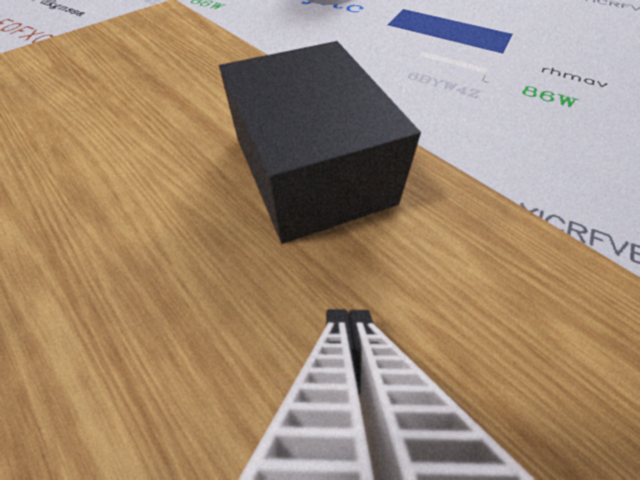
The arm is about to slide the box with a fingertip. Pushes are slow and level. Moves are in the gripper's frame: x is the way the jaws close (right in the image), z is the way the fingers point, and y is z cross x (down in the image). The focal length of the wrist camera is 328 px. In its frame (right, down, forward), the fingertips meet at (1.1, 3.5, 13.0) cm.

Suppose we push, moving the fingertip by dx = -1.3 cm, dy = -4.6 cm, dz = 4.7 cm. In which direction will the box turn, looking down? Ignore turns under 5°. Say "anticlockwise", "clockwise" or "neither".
neither

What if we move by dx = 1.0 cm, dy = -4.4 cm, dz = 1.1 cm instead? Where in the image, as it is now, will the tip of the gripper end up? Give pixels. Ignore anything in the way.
(374, 214)

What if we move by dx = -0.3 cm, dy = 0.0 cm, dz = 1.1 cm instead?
(338, 316)

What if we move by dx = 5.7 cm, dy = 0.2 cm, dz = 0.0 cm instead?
(490, 334)
